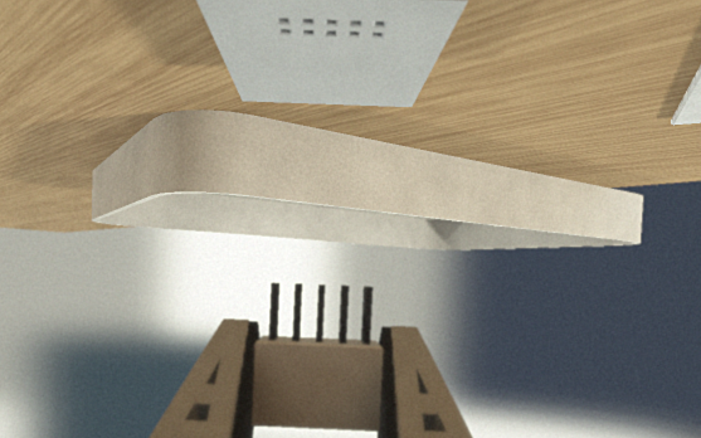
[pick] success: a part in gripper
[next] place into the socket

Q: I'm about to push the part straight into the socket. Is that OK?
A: Yes. It's lined up and straight, so push it straight in.
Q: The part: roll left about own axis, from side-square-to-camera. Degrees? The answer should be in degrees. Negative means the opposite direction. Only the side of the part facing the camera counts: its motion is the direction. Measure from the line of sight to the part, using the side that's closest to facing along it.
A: 0
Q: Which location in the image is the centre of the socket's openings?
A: (331, 28)
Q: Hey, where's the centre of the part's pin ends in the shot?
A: (321, 284)
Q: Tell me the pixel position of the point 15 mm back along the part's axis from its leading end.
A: (317, 383)
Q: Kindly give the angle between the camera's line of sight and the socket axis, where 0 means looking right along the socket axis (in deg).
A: 66
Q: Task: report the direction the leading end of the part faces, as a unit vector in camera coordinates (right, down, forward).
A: [0.04, -1.00, -0.04]
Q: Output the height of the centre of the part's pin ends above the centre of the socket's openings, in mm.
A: 38.0
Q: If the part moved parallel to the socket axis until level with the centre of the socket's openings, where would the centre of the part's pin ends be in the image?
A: (331, 28)
